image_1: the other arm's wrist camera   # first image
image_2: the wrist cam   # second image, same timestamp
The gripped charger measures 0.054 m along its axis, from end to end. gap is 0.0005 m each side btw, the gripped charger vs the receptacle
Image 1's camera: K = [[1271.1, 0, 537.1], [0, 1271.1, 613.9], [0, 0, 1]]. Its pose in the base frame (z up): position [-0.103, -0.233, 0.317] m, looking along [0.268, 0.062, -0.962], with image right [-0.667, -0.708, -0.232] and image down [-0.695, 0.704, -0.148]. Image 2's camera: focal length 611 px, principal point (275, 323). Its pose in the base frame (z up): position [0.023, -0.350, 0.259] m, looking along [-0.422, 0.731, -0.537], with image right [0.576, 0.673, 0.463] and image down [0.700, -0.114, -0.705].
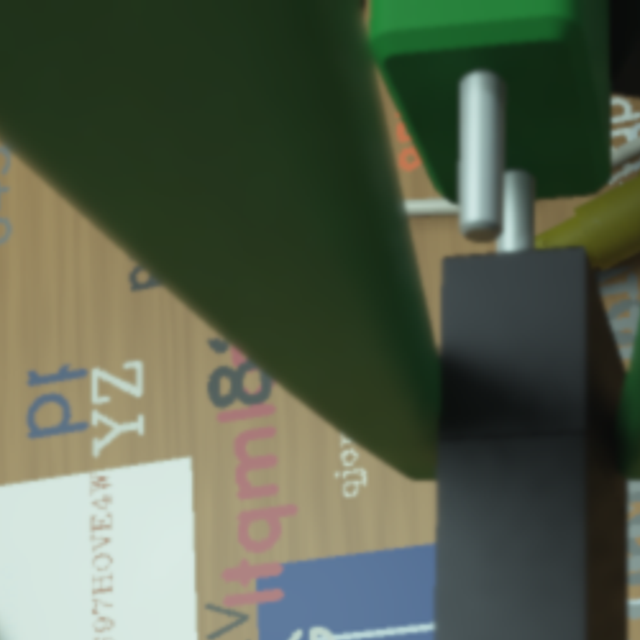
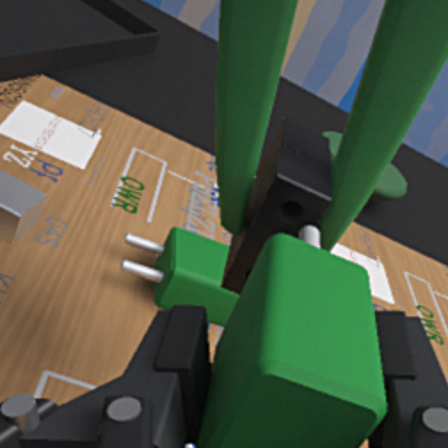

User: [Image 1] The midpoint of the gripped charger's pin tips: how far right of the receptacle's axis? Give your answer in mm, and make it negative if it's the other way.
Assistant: -4.7

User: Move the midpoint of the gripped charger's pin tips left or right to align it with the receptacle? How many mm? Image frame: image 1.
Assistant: Right, 4.7 mm
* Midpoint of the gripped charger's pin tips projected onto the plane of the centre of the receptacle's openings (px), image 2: (291, 256)
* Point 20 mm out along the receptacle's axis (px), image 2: (267, 296)
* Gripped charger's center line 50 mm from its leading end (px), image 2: (281, 437)
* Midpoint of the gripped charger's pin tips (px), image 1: (499, 277)

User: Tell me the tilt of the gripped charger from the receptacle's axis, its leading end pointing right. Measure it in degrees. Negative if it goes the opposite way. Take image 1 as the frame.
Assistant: 0.2
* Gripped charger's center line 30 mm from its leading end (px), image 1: (502, 16)
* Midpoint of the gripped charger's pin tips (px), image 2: (290, 268)
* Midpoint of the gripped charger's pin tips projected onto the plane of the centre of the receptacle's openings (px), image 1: (499, 324)

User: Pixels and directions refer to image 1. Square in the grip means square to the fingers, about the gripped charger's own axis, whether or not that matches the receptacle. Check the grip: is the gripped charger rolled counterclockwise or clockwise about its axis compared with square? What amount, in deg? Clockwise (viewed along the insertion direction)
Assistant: Clockwise, 23.6°

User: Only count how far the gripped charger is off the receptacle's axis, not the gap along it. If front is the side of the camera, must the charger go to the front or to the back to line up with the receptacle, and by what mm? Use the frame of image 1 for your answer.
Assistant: To the front, 1.5 mm.

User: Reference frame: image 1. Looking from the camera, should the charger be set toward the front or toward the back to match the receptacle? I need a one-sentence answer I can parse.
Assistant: It should be set toward the front.

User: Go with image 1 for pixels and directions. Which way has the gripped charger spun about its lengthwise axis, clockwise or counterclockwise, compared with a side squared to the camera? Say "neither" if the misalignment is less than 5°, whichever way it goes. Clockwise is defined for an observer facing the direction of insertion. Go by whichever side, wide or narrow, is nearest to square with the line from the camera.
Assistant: Clockwise
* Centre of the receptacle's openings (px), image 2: (273, 246)
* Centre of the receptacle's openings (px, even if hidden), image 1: (544, 318)
